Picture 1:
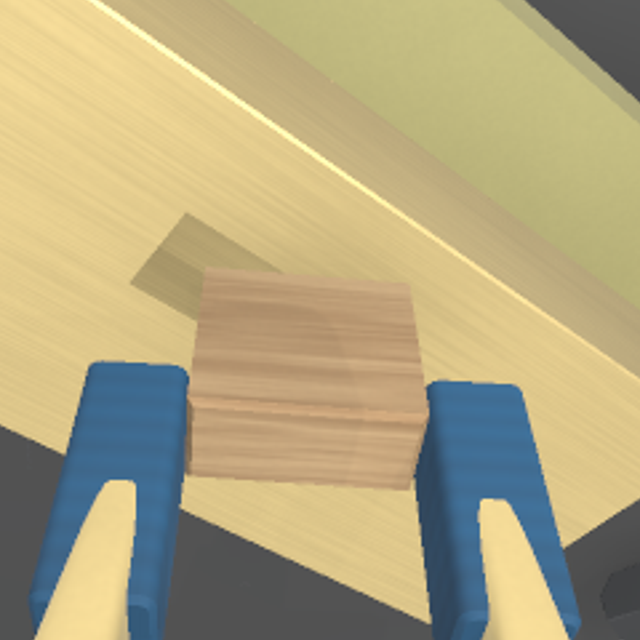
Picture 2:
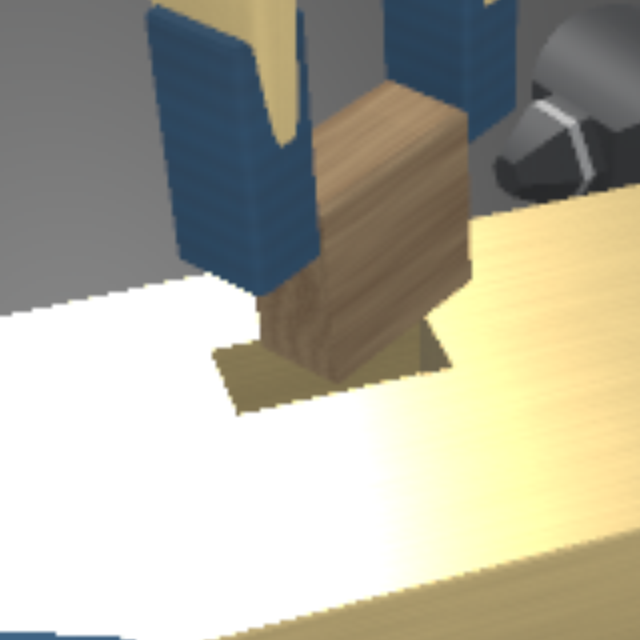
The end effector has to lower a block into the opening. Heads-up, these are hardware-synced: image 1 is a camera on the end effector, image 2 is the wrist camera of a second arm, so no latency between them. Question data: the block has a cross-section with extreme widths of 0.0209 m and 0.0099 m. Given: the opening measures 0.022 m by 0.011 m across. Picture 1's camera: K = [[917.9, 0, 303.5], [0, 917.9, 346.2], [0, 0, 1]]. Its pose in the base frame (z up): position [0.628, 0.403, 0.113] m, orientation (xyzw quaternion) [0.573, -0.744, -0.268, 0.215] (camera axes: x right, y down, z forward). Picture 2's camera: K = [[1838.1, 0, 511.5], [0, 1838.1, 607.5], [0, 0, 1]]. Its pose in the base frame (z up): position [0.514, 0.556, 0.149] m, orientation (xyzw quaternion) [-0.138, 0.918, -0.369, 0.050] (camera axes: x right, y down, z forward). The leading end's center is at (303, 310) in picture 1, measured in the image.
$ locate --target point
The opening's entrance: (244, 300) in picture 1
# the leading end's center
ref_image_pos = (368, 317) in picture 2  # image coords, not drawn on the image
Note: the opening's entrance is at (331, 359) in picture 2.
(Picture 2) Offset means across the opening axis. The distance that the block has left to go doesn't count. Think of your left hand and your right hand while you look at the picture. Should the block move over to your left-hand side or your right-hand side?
It should move over to the left-hand side.
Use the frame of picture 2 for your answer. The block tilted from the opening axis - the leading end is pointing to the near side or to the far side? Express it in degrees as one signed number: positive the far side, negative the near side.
0
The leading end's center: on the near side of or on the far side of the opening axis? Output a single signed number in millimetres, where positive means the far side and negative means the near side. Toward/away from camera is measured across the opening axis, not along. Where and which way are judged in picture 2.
+4.8
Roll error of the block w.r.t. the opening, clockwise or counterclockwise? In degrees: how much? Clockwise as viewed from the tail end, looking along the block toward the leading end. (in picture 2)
32° counterclockwise
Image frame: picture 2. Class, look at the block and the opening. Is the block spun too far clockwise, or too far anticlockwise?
anticlockwise
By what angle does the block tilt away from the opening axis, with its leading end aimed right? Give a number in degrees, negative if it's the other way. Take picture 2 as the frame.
+1
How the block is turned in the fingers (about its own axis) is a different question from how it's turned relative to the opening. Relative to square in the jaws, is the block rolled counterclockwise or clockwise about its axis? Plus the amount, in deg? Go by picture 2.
1° clockwise
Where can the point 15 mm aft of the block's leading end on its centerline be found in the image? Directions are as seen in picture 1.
(303, 408)
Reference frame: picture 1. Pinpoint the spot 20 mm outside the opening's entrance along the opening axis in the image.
(236, 436)
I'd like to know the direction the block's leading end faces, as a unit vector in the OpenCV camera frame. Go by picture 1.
[0.00, -0.64, 0.77]
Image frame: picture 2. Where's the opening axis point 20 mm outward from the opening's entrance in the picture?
(317, 186)
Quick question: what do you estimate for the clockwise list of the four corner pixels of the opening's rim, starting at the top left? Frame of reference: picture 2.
(209, 350), (418, 304), (454, 367), (237, 417)
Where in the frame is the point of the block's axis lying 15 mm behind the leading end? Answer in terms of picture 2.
(359, 190)
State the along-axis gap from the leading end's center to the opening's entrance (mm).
1.2
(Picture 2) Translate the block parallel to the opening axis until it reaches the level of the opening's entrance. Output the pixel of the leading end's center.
(369, 327)
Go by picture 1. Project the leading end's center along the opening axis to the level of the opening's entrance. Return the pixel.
(303, 302)
